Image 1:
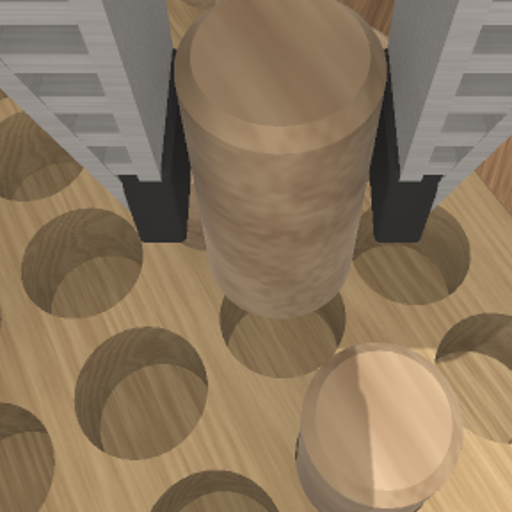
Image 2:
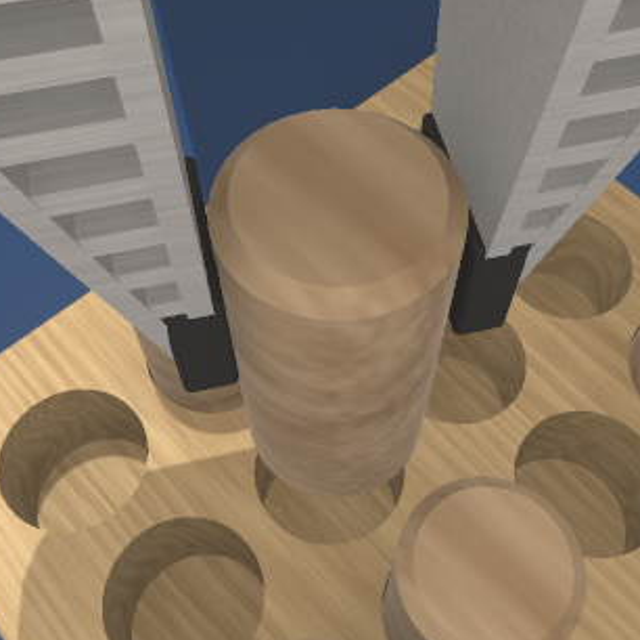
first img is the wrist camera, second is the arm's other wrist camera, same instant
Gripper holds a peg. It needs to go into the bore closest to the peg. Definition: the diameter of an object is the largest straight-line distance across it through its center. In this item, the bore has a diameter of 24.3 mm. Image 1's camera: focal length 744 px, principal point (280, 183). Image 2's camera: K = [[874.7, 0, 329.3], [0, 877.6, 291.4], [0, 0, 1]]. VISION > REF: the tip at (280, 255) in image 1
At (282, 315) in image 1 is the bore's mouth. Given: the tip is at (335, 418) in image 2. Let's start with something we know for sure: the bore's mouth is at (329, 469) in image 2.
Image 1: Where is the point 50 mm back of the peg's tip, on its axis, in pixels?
(280, 55)
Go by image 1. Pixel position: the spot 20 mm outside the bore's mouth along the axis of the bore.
(283, 272)
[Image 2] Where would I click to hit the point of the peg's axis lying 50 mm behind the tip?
(338, 195)
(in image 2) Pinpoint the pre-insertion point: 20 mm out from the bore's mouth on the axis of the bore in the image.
(329, 420)
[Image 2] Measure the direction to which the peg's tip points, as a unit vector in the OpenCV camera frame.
[0.00, 0.52, 0.86]
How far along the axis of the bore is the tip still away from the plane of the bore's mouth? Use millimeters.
23.8 mm
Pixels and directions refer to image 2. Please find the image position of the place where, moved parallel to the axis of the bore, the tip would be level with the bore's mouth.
(334, 476)
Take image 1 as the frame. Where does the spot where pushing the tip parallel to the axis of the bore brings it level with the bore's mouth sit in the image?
(280, 309)
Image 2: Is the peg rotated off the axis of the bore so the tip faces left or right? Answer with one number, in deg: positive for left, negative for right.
0.0
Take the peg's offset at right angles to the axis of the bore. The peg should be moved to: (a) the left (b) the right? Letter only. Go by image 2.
a
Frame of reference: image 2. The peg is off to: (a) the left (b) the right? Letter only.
b
